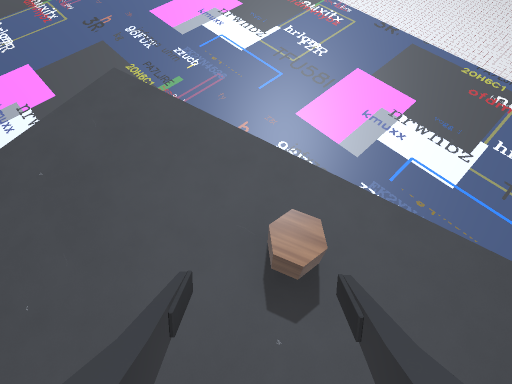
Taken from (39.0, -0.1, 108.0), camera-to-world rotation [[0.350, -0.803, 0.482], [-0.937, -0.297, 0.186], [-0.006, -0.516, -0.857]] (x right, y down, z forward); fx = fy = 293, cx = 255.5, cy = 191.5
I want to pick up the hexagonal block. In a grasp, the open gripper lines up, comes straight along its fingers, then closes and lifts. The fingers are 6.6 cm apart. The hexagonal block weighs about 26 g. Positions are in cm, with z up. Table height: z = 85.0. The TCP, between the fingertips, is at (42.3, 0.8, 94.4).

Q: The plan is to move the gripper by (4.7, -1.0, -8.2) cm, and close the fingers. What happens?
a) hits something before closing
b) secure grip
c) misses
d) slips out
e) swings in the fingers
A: b

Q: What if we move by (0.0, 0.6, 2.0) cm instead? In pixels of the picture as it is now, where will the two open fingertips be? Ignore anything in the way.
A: (169, 262) and (333, 266)

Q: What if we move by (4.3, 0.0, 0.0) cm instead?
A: (229, 203) and (354, 205)

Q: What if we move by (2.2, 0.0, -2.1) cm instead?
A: (217, 252) and (336, 255)

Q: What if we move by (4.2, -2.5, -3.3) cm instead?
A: (271, 243) and (380, 245)

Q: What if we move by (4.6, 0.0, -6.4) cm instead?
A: (238, 243) and (330, 245)

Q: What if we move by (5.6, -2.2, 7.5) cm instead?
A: (288, 78) and (496, 80)

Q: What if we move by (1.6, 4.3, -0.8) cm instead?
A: (137, 228) and (260, 230)

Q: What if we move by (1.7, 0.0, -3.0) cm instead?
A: (216, 266) and (330, 269)
